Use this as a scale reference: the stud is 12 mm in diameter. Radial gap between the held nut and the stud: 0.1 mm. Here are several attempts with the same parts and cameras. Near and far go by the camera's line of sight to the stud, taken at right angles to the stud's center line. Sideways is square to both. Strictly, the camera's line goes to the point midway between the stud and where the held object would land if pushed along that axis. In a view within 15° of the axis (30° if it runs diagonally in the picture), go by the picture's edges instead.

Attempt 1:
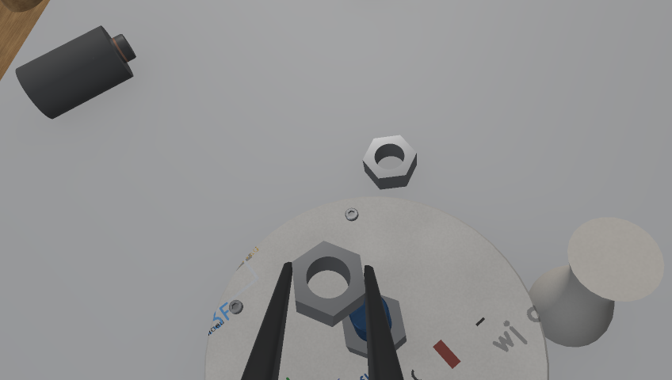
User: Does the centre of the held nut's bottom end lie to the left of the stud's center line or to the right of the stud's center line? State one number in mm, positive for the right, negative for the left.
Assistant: -8.3
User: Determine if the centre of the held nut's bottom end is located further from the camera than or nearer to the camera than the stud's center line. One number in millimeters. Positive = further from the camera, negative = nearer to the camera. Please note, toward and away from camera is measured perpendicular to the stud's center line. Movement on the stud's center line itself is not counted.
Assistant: +9.0
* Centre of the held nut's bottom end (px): [327, 290]

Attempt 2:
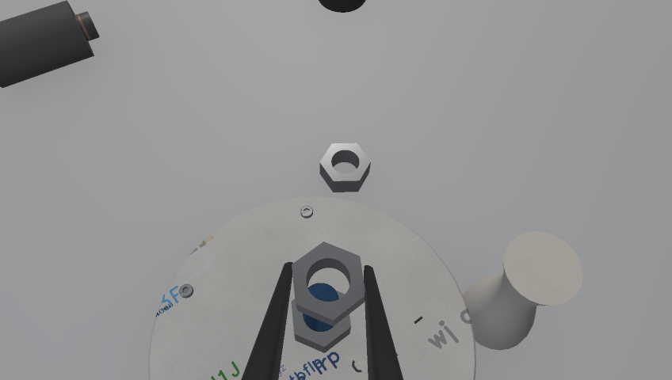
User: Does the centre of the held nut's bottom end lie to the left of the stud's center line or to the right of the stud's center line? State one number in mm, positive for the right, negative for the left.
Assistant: +2.4
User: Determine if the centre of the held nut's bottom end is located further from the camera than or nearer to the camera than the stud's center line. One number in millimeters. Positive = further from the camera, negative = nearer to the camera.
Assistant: -0.2
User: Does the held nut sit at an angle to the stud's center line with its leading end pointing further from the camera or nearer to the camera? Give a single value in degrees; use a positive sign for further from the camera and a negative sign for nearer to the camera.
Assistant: +5
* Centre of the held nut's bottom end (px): [328, 288]

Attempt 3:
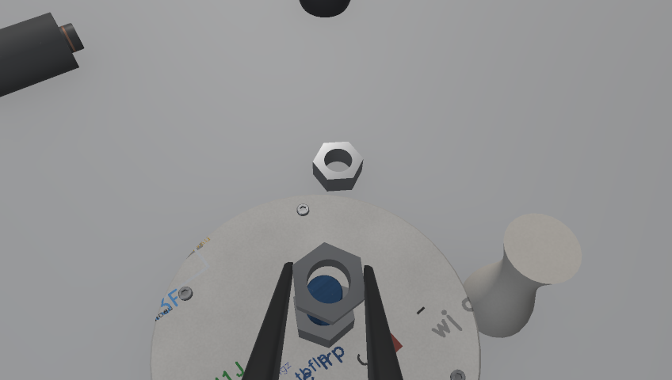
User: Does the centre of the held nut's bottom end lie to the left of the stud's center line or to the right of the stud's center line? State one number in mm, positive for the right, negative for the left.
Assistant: +1.1
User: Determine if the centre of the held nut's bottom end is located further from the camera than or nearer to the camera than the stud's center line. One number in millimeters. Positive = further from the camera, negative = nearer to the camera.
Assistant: -2.0
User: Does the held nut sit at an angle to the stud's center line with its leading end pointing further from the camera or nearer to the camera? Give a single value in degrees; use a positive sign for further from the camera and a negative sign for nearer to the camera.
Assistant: +12
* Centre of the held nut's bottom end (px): [327, 286]

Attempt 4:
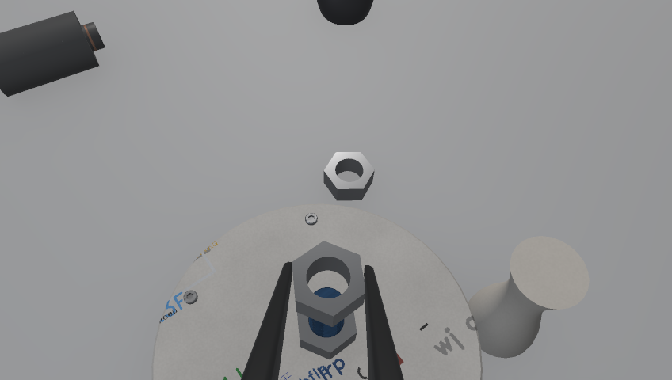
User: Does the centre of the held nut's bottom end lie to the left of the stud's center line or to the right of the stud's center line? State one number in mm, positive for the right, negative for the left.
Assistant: 0.0
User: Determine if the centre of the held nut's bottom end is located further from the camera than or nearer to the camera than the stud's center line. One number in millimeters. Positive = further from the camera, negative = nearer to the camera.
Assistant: 0.0
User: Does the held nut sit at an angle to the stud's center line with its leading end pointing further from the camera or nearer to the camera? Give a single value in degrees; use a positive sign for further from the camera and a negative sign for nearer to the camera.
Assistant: 0
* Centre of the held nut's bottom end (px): [327, 290]

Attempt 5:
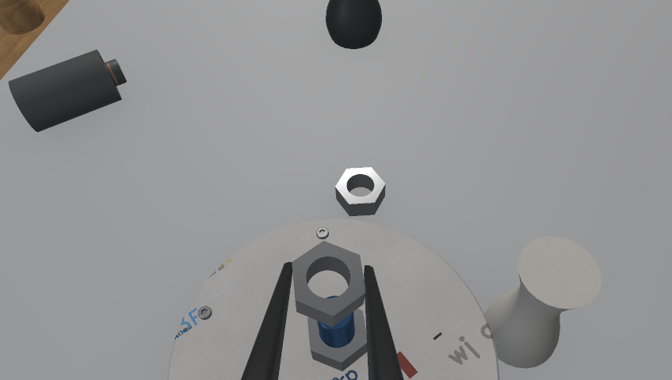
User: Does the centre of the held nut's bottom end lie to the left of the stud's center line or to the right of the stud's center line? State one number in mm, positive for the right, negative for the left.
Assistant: -1.1
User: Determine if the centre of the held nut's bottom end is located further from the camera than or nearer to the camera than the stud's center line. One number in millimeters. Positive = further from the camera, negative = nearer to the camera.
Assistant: +1.2
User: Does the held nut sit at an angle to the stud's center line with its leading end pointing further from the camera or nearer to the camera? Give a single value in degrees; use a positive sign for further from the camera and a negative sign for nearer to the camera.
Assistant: +4
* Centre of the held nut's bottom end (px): [327, 290]

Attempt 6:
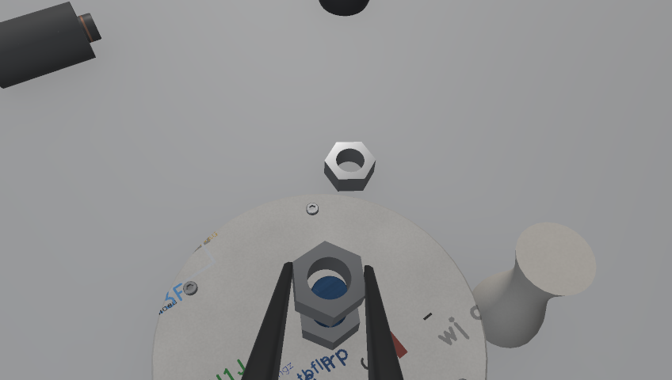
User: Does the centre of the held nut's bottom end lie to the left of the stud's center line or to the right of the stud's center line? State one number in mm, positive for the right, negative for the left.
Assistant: -1.1
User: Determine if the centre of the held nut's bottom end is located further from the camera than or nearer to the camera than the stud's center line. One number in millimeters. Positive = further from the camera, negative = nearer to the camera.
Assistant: -1.8
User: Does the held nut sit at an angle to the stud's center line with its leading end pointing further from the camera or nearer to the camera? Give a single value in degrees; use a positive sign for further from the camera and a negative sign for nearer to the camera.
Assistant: +2
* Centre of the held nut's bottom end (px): [326, 289]

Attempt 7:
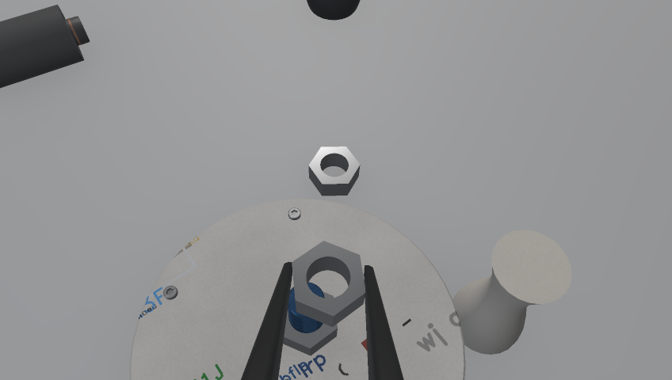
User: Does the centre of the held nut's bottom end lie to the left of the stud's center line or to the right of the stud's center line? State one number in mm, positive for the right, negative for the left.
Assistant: +6.5
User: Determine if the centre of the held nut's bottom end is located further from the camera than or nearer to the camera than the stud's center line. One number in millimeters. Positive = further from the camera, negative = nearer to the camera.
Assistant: -0.7
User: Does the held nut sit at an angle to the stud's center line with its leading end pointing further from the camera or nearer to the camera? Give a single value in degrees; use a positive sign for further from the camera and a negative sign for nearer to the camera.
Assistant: 0
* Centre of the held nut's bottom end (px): [327, 290]

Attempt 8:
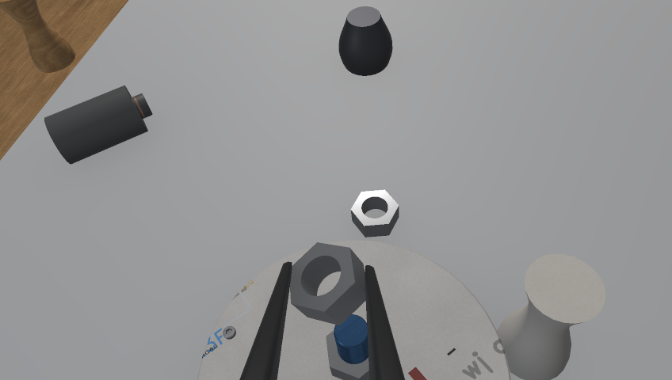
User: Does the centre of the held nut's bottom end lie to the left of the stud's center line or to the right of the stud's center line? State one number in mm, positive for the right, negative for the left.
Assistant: -2.2
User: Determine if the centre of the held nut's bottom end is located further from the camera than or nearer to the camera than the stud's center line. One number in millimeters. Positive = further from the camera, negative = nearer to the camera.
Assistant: +1.1
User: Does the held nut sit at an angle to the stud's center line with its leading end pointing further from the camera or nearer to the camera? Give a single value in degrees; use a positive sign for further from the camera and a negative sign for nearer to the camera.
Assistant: -4
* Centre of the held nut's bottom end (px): [336, 290]
